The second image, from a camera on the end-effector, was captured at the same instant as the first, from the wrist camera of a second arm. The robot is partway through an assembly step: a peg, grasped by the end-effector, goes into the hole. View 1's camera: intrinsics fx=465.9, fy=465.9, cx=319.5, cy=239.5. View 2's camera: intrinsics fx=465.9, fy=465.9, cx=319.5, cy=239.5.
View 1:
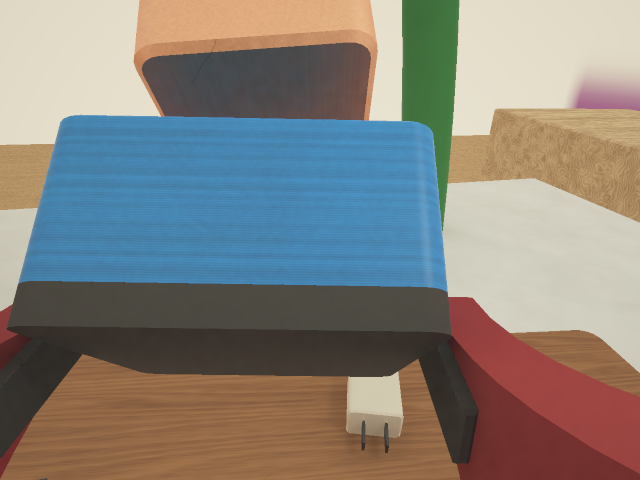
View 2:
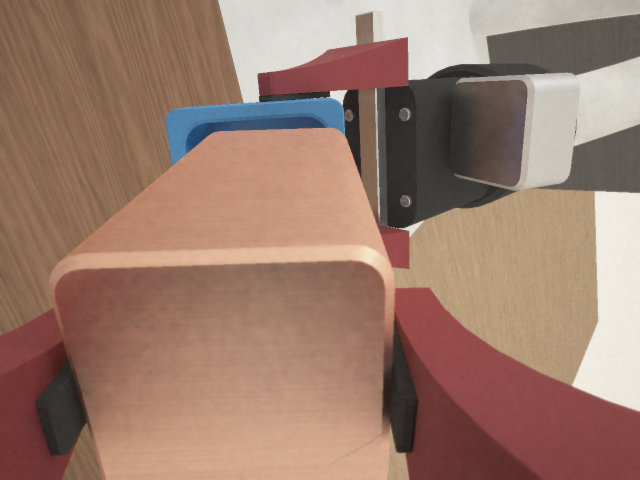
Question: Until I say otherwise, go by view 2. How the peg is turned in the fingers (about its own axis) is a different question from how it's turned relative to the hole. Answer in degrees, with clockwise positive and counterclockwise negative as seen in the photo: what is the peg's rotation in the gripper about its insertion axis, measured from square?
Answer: -1.9°
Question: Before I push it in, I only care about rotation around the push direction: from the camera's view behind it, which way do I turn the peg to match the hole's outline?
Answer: Counterclockwise
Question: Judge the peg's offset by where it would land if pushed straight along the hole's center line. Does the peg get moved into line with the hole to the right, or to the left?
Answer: left
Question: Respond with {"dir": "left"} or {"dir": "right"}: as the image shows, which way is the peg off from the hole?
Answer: {"dir": "right"}
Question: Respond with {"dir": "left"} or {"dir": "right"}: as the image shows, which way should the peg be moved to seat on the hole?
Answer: {"dir": "left"}
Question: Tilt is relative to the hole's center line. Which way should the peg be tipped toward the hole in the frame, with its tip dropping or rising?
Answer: dropping
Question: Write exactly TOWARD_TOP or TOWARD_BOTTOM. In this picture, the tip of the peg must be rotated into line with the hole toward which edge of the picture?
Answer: TOWARD_BOTTOM
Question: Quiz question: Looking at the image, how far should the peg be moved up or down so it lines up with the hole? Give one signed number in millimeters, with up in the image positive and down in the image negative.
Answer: -1 mm
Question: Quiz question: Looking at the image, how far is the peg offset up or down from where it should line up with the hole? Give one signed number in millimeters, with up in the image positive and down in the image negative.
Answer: +1 mm
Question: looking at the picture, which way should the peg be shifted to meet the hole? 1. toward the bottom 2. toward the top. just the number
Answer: 1
